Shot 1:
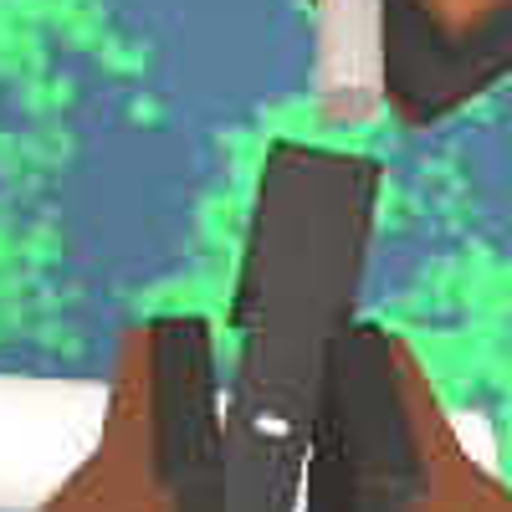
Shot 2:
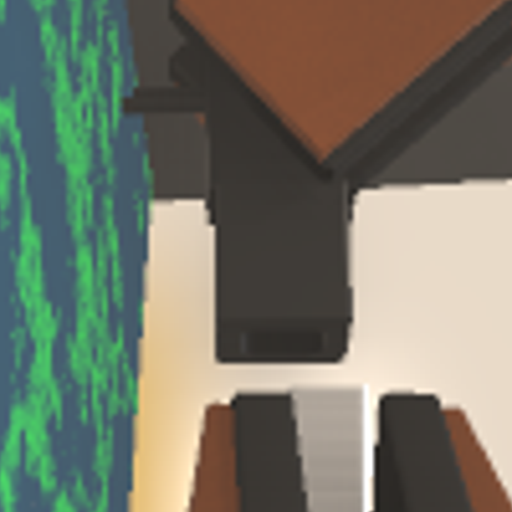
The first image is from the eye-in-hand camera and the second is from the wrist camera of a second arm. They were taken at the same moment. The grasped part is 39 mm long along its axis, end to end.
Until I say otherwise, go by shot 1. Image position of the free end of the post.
[350, 104]

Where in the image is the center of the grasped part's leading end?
[318, 174]

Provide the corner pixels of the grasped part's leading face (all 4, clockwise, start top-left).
[272, 135], [386, 160], [361, 210], [255, 186]

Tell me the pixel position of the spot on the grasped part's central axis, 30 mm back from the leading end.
[256, 465]

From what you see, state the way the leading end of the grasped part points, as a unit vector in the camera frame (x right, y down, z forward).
[0.22, -0.95, 0.22]

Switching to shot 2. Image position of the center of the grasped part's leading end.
[282, 342]

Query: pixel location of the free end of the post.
[327, 392]

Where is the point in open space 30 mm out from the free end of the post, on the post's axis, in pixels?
[327, 98]

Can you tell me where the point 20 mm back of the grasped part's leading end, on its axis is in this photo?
[279, 165]

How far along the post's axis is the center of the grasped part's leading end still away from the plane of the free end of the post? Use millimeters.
5.5 mm

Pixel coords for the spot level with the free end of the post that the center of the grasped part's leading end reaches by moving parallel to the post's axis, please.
[282, 396]

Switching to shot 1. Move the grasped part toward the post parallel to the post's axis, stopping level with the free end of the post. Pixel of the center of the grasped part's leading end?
[318, 122]

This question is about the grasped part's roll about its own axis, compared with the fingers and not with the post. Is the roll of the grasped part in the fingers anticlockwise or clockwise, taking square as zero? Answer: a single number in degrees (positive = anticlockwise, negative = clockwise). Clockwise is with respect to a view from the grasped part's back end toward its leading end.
-1.4

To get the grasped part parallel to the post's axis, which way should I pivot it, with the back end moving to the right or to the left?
Right

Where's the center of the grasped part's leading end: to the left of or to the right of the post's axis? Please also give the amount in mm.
Left, 3.1 mm

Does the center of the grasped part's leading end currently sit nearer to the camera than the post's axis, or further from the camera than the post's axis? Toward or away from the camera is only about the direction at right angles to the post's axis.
Further

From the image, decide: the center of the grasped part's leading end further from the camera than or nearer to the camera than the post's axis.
Further
